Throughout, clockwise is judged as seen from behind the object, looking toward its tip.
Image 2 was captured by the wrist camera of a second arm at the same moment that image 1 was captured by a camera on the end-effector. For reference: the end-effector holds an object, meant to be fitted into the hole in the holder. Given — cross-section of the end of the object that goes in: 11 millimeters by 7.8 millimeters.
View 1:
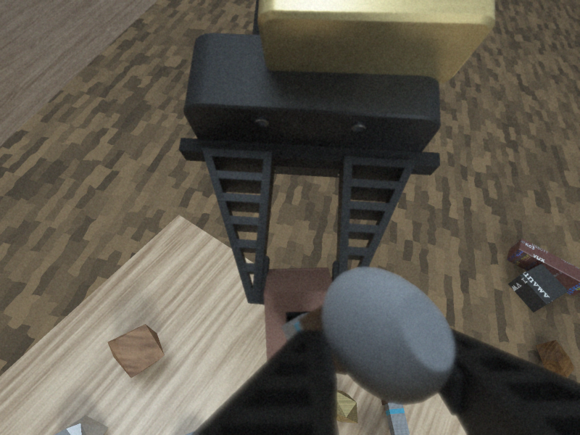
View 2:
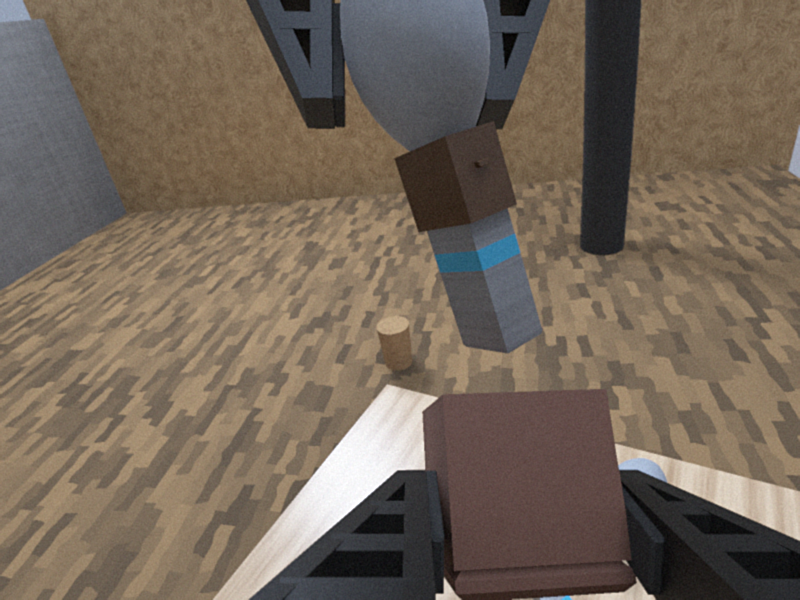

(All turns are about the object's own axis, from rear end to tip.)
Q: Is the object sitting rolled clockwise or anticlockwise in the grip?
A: Anticlockwise
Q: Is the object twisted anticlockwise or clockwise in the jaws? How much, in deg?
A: Anticlockwise, 27°
